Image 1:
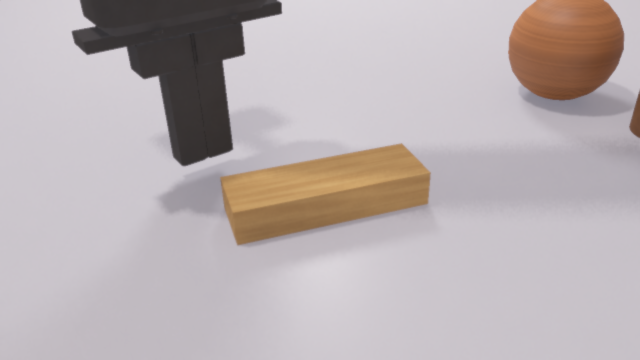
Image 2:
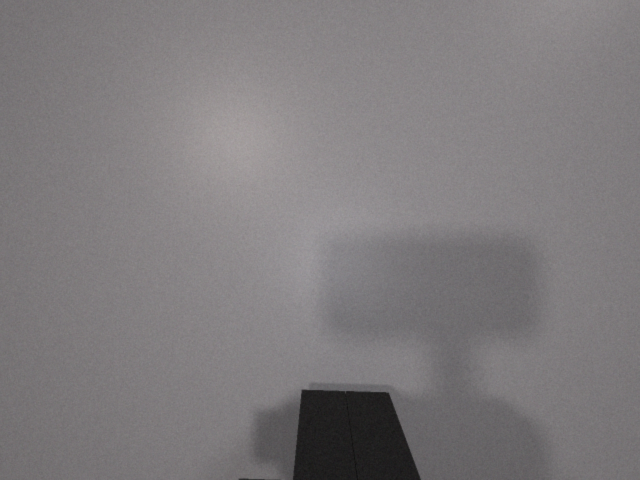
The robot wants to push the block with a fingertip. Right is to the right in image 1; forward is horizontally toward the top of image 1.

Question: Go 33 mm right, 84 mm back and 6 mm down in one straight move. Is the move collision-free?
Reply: No
